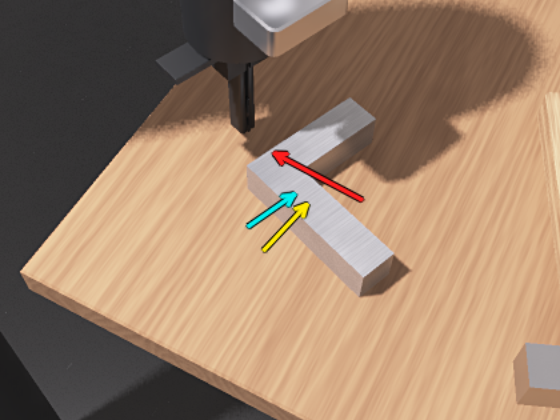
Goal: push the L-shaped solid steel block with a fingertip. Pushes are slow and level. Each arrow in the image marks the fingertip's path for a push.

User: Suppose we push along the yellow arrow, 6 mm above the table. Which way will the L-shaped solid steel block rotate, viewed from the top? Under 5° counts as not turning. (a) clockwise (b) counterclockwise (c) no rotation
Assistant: c
